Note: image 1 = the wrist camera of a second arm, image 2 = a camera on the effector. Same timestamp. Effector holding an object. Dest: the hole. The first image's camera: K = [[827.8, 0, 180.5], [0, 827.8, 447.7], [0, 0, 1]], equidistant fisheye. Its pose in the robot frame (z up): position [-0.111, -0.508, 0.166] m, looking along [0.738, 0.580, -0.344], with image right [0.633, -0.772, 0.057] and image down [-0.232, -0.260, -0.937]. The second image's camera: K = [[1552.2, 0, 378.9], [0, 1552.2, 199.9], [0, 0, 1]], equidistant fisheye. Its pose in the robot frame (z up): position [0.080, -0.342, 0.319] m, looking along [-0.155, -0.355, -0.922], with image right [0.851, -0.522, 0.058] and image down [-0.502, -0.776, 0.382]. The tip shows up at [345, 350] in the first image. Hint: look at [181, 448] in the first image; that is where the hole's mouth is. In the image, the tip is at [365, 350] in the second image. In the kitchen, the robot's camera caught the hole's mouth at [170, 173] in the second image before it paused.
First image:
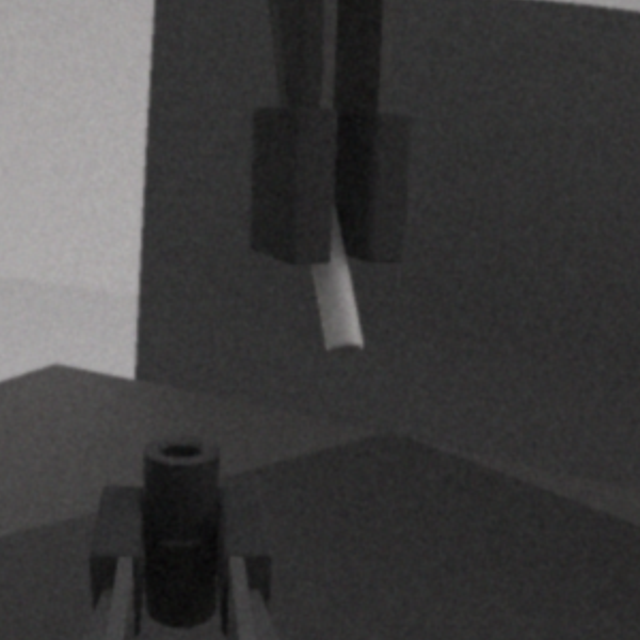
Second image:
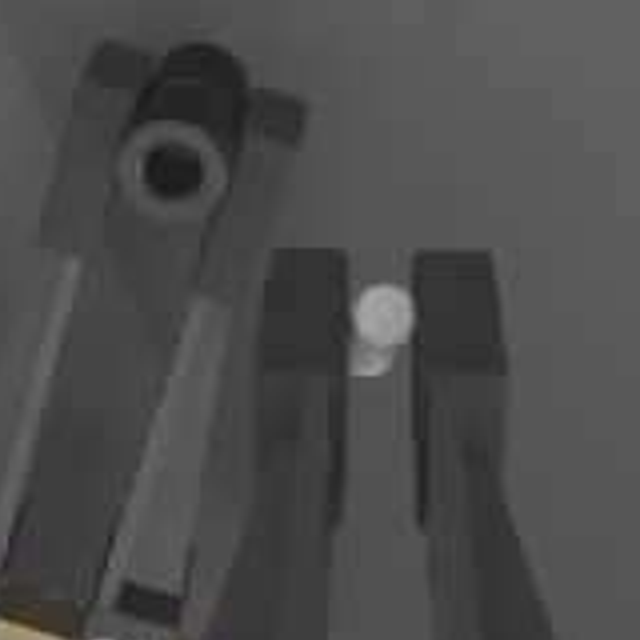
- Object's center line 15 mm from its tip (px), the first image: [332, 283]
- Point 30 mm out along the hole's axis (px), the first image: [181, 311]
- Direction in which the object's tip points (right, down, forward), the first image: [0.12, 0.97, -0.22]
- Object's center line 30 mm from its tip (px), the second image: [381, 323]
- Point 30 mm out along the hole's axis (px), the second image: [142, 256]
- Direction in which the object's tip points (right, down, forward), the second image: [-0.07, 0.20, 0.98]
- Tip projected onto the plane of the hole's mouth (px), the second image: [367, 277]
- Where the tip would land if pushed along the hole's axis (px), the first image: [338, 459]
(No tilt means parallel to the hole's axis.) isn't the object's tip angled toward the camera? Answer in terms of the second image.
no
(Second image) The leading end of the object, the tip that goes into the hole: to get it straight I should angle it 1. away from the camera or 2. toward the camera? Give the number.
2
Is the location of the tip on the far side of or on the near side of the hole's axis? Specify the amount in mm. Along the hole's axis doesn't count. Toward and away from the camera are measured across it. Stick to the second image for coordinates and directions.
Far side, 11.5 mm
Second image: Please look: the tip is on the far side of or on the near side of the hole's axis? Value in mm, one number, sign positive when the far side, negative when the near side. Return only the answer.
11.5
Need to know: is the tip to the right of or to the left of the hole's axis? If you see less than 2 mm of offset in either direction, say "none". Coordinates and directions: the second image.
Right
